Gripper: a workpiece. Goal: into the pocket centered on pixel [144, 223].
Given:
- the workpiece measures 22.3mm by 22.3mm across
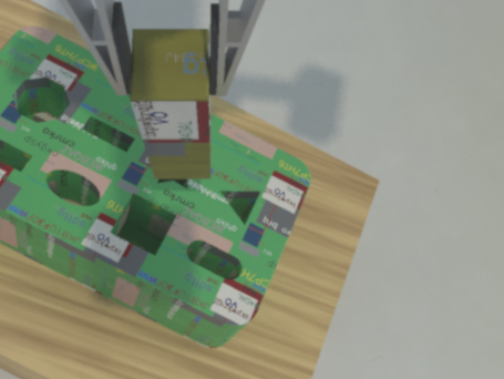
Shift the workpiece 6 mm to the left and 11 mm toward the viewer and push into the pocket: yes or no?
No. Swing the workpiece's upper end 10.0° to the right and 13.7° away from the viewer, pivoting on its leading end. Turn it 25.1° clockwise, as seen from its upper end. Then make that move, and push it straight in.
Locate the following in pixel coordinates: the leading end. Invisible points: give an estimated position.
[183, 153]
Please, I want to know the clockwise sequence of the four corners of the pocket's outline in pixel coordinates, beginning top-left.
[133, 193], [176, 215], [155, 255], [109, 232]
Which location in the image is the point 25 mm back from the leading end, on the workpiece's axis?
[179, 129]
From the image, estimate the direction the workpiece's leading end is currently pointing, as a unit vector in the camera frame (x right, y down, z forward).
[-0.01, 0.28, 0.96]
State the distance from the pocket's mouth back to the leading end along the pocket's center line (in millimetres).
53
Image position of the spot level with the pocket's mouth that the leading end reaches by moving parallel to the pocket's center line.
[162, 208]
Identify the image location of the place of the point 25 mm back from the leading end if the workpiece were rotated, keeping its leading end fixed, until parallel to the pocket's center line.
[196, 119]
